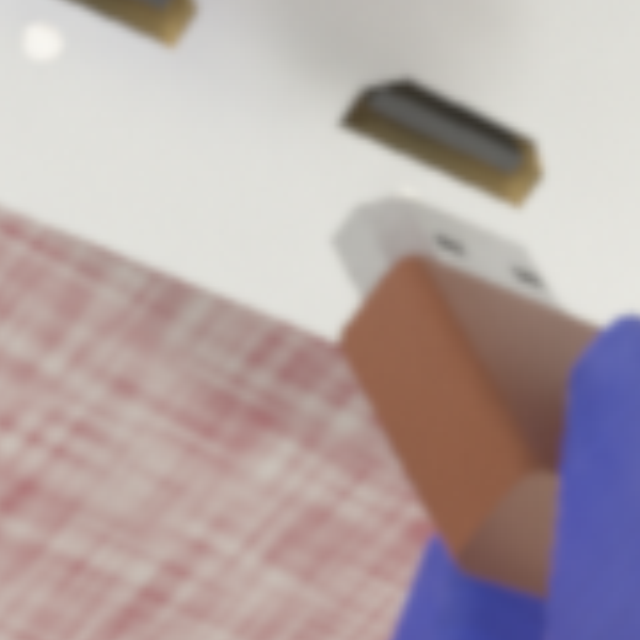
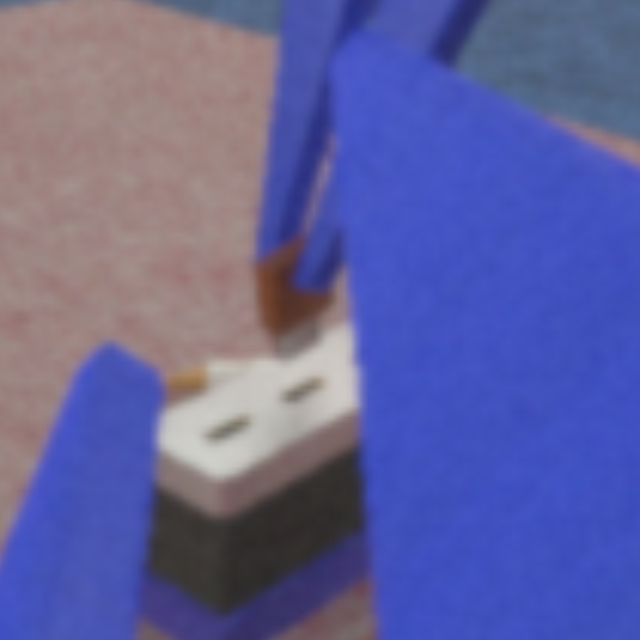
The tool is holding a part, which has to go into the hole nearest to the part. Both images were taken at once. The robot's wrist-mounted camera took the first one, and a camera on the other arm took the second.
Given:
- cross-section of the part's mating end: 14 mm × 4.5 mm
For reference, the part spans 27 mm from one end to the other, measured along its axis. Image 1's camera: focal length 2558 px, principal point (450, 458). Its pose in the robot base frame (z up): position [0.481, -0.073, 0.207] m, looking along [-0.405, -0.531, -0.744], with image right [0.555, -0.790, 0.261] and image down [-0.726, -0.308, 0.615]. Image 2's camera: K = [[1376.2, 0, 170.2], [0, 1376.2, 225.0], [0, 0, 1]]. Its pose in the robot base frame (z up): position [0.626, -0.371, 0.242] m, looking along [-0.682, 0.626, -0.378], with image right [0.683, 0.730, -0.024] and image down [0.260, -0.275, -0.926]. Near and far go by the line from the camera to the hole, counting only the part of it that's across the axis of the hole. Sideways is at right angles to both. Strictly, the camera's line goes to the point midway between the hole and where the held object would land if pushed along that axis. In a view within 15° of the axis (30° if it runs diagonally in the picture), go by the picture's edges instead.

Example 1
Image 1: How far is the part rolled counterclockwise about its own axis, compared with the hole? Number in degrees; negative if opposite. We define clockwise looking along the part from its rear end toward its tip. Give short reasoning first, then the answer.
Across its tip, its midline runs from (417, 274) to (462, 217)
Matched to the hole, that would run from (418, 274) to (461, 216)
So it's rolled about 2° clockwise
Answer: -2

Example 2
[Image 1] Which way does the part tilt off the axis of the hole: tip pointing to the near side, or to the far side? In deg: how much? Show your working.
Tip at (440, 245)
10 mm back along its center line: (502, 353)
If it were straight, that would be at (486, 345)
The difference has a component of 15.6 px to the far side
At about 13.73 px/mm, that's 15.6 / 13.73 = 1.1 mm
Its rear end leans asin(1.1 / 10) = 6° that way, so its tip points to the near side
Answer: 6° to the near side

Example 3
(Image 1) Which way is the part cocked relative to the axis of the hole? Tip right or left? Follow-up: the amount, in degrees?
3° left

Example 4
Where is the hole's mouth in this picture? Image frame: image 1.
(451, 139)

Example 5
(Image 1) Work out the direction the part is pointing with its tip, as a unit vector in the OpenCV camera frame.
[-0.35, -0.66, 0.67]

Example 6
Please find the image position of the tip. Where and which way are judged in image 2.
(301, 349)

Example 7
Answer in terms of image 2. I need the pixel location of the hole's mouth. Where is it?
(303, 390)

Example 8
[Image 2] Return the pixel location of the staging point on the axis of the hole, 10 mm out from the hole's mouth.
(304, 353)

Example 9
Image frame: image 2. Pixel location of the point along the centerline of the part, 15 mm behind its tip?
(295, 295)

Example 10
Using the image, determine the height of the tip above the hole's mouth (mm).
9.4

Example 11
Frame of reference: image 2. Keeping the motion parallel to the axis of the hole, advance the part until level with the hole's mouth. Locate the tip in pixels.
(300, 383)

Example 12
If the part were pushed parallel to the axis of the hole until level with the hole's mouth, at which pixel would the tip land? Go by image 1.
(400, 161)
